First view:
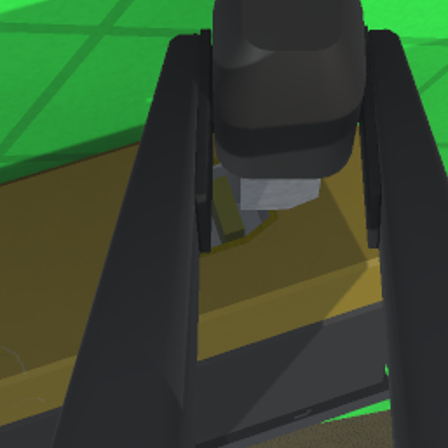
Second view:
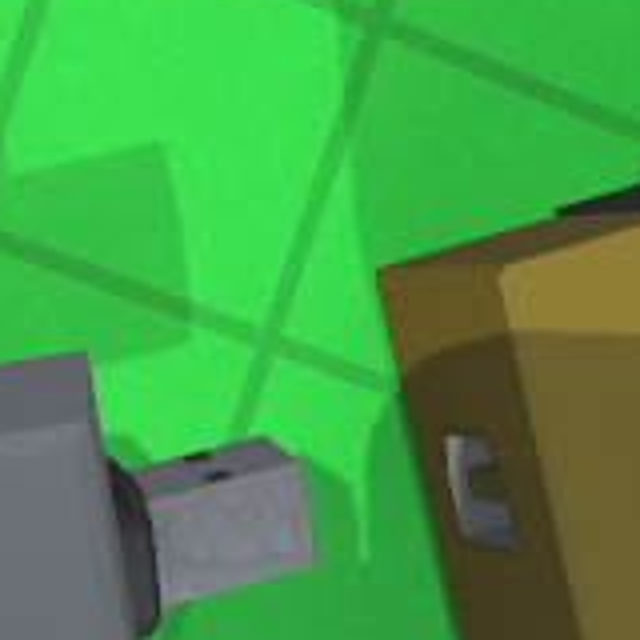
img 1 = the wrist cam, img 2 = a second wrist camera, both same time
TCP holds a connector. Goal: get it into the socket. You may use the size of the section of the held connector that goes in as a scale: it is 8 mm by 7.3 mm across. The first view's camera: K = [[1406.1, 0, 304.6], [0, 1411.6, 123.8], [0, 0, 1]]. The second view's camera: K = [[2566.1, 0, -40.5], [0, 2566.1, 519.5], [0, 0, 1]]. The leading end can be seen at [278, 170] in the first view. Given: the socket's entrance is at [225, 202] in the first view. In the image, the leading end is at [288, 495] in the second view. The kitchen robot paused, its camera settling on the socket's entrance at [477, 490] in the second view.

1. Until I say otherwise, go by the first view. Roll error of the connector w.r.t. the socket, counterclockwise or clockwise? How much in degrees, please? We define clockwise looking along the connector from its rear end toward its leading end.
Clockwise, 17°
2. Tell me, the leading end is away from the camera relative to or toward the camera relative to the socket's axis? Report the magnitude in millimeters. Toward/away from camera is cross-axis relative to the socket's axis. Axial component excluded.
Toward, 3.1 mm
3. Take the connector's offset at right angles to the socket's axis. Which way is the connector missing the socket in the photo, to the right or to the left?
It's missing it to the right.
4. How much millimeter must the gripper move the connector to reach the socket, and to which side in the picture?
5.6 mm to the left
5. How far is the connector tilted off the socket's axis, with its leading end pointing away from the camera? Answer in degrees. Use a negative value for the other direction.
-1
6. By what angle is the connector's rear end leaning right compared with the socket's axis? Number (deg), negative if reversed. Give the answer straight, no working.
+2
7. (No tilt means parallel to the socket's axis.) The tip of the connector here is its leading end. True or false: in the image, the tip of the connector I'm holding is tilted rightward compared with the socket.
False
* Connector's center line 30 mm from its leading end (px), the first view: [290, 19]
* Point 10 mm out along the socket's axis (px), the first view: [221, 167]
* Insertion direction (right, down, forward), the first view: [-0.01, 0.40, 0.92]
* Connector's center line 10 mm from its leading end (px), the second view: [154, 530]
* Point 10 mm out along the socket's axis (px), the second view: [353, 530]
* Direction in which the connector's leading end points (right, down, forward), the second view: [0.94, -0.25, 0.23]
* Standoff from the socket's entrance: 15.7 mm
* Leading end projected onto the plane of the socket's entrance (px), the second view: [491, 431]
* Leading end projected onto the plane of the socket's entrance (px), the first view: [279, 225]
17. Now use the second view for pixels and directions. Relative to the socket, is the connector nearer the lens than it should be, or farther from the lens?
Nearer
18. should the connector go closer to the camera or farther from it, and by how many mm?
farther from the camera, 5.2 mm
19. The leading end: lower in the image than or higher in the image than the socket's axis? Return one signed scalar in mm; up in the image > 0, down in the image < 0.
+3.7
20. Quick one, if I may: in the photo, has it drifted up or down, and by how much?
Up, 3.7 mm
